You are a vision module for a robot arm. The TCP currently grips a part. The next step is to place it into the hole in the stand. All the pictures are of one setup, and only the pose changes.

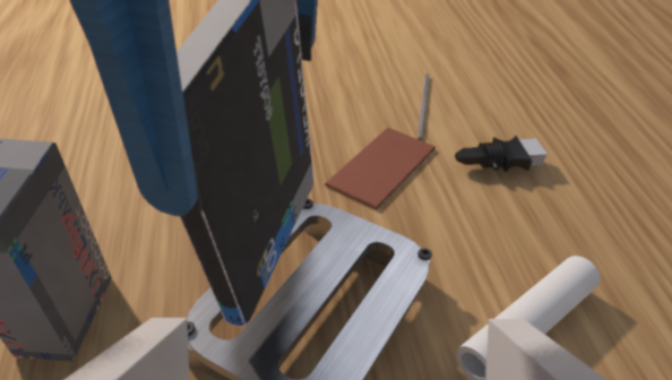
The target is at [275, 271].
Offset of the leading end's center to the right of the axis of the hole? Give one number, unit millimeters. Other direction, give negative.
0
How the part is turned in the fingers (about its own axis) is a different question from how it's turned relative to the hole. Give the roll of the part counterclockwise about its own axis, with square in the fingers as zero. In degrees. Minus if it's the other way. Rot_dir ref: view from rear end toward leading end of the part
0
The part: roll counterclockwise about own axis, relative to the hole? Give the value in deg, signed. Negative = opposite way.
12
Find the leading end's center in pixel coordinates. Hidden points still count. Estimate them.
[273, 245]
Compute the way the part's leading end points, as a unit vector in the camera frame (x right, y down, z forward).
[0.03, 0.57, 0.82]

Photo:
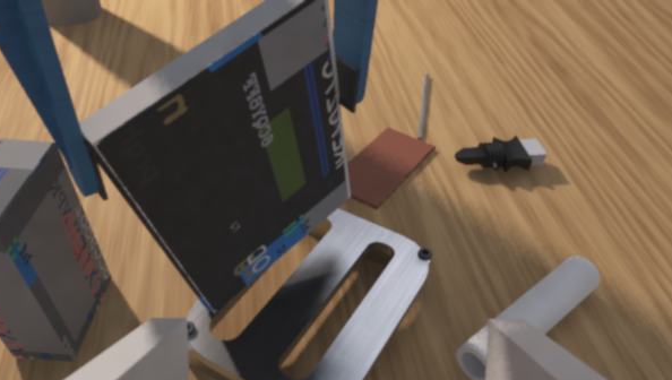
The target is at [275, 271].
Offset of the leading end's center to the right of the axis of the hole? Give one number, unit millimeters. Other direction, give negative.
1
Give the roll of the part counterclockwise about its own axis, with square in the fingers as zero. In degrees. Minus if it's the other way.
7
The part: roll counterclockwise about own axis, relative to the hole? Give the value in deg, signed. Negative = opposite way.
-16
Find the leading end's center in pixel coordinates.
[278, 246]
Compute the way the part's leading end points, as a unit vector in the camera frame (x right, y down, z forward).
[0.08, 0.49, 0.87]

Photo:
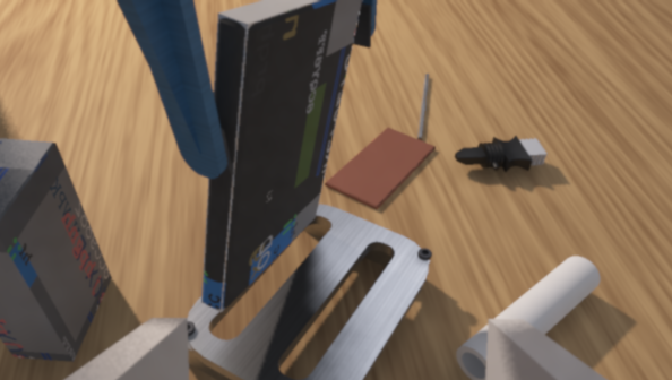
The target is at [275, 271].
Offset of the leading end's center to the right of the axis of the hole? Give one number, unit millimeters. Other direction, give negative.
-3
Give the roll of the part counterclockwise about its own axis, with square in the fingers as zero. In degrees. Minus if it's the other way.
4
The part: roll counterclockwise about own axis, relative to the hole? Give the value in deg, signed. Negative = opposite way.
4
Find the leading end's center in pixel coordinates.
[265, 254]
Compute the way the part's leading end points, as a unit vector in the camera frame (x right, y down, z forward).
[-0.20, 0.76, 0.62]

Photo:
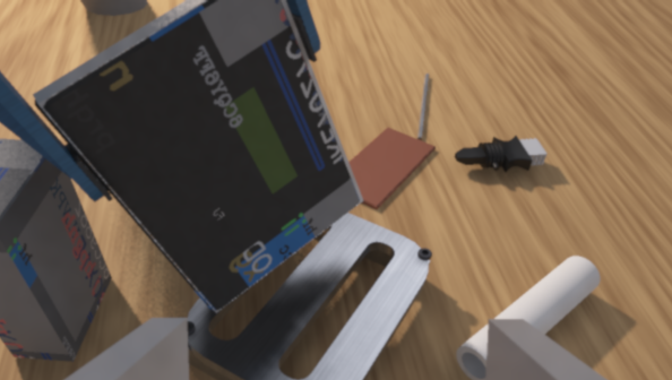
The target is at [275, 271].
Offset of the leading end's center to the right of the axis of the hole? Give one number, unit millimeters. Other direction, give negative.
4
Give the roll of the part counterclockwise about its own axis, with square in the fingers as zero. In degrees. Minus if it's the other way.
0
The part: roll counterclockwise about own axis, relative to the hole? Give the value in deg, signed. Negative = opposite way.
-24
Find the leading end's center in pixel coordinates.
[286, 250]
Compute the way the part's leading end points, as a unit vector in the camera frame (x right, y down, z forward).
[0.30, 0.62, 0.72]

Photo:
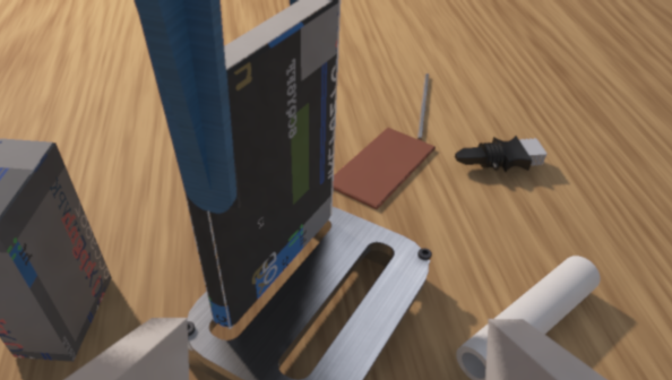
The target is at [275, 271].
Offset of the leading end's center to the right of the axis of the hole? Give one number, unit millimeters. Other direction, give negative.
1
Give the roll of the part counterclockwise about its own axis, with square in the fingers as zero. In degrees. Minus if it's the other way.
-12
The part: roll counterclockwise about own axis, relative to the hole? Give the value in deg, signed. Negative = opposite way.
0
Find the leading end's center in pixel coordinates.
[277, 263]
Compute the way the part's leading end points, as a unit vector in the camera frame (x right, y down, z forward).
[-0.04, 0.68, 0.74]

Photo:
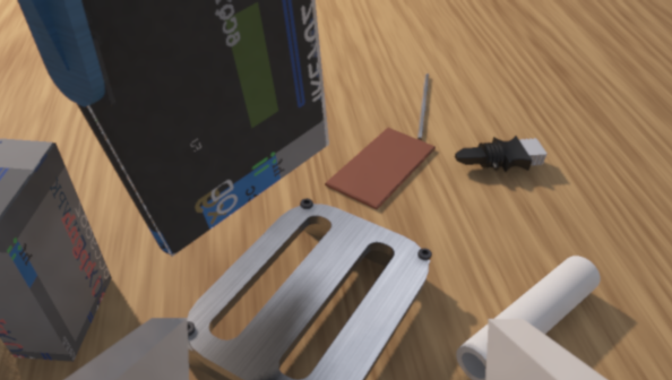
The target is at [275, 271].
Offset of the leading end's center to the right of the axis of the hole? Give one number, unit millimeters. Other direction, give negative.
-8
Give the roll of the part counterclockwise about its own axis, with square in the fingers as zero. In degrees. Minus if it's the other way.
-16
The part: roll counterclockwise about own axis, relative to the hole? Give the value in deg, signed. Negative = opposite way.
-16
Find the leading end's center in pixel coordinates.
[247, 192]
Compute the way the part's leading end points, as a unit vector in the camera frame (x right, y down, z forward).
[0.05, 0.56, 0.83]

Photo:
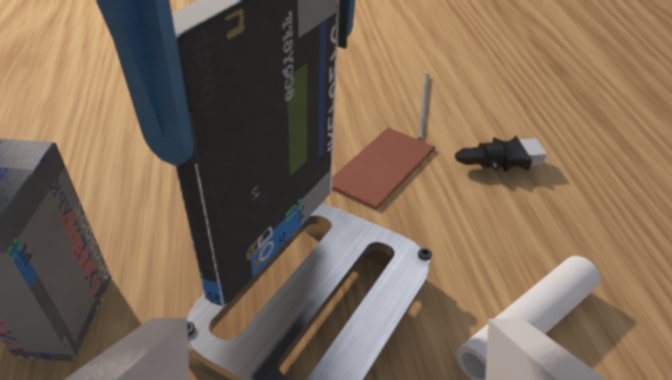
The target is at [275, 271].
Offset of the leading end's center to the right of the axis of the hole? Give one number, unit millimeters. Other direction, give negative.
0
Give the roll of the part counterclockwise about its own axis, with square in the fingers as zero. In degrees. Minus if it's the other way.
0
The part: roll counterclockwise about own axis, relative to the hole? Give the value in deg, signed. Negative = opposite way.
0
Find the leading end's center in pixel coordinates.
[273, 240]
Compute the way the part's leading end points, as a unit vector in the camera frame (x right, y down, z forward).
[-0.04, 0.68, 0.74]

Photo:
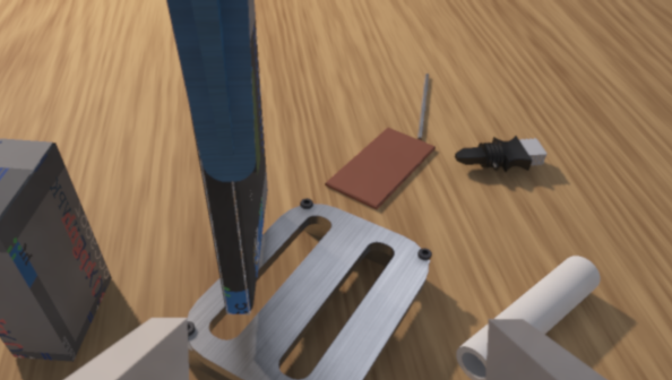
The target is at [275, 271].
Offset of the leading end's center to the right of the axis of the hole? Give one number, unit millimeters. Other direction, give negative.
-9
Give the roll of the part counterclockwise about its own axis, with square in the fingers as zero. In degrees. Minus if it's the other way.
-6
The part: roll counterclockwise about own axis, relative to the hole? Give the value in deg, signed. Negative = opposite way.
31
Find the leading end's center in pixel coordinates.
[249, 244]
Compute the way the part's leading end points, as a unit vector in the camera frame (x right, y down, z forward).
[-0.04, 0.69, 0.72]
